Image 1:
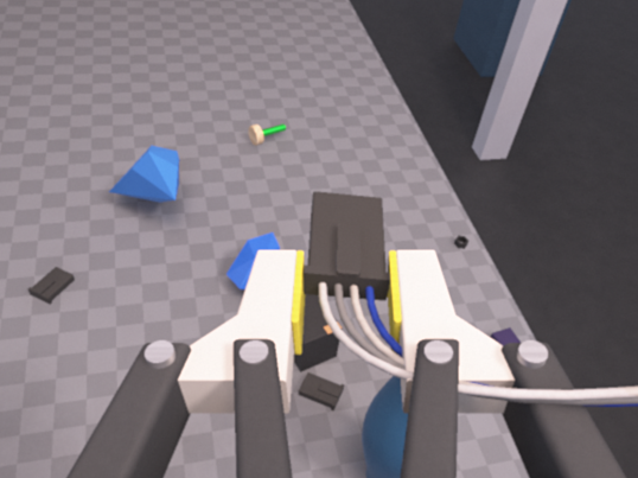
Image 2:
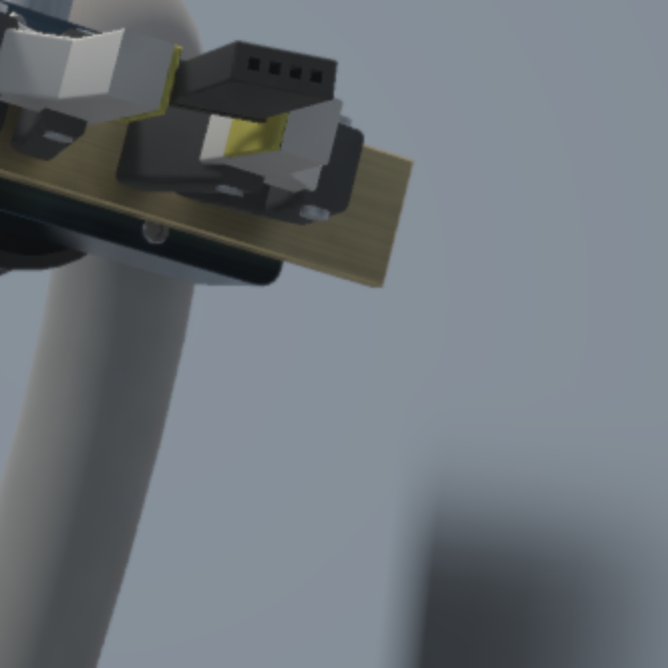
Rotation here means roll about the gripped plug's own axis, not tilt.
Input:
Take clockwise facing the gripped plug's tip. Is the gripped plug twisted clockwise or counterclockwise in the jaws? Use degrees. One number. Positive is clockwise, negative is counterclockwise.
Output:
-7
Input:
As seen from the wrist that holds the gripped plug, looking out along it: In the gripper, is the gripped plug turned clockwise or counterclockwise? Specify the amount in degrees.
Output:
7° clockwise
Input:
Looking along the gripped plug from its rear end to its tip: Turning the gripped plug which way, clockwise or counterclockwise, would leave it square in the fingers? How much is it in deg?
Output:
7° counterclockwise
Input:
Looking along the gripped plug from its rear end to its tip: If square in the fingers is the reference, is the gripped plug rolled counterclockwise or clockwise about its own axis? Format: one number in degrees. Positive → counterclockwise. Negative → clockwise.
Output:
-7
